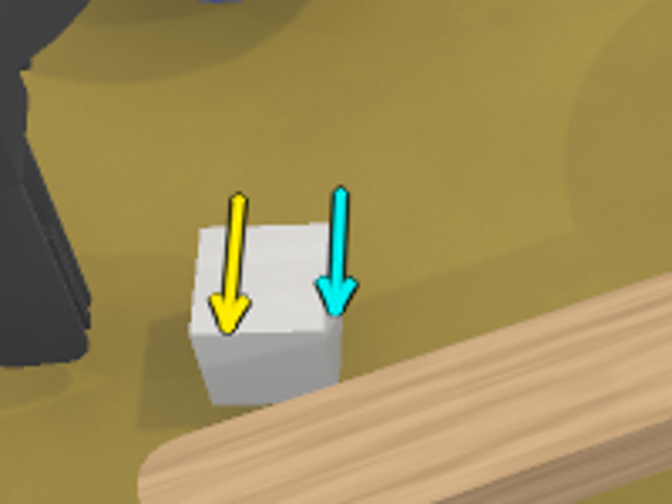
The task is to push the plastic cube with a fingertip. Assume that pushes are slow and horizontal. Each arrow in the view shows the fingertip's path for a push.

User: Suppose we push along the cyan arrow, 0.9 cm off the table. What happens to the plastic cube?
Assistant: It slides, and turns clockwise by about 40° (seen from above).
